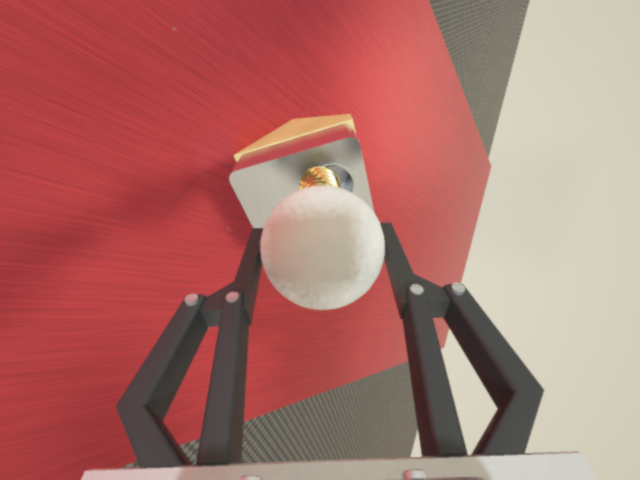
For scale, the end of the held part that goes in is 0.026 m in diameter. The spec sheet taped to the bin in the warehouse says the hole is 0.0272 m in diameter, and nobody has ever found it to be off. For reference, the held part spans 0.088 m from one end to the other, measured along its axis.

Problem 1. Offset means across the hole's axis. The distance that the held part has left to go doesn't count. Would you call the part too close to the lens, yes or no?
Yes

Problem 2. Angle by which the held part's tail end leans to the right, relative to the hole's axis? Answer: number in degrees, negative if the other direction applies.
-1

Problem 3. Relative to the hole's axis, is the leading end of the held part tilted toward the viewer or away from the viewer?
Toward

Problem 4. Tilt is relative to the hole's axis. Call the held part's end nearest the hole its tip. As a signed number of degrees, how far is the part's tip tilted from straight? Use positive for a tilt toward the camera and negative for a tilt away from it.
+4°
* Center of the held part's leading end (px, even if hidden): x=319, y=184
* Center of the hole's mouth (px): x=332, y=186
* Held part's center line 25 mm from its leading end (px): x=320, y=206
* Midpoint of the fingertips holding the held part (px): x=321, y=233
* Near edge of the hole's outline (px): x=330, y=166
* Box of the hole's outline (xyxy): [311, 166, 353, 205]
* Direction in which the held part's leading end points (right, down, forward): [-0.02, -0.64, 0.77]
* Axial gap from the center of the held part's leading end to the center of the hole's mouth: 2.5 mm
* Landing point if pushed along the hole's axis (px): x=319, y=182
